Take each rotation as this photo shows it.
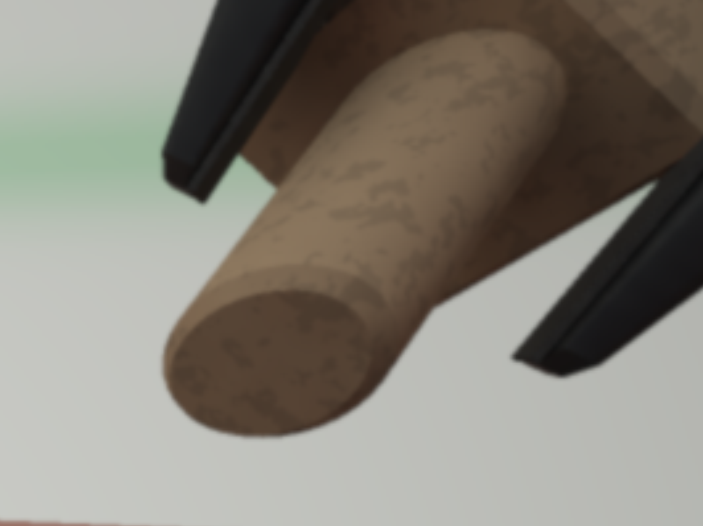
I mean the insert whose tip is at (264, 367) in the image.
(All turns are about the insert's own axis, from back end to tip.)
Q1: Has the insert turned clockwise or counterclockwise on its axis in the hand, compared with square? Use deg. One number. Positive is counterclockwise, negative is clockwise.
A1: -19.4
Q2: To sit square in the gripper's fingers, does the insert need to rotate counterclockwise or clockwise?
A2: Counterclockwise
